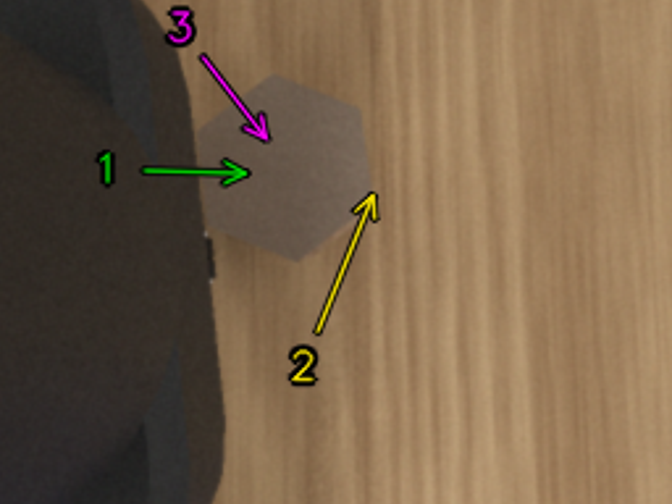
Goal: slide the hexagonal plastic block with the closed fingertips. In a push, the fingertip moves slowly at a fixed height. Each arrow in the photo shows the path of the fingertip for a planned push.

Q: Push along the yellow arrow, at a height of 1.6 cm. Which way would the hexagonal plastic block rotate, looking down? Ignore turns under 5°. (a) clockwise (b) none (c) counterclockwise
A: c
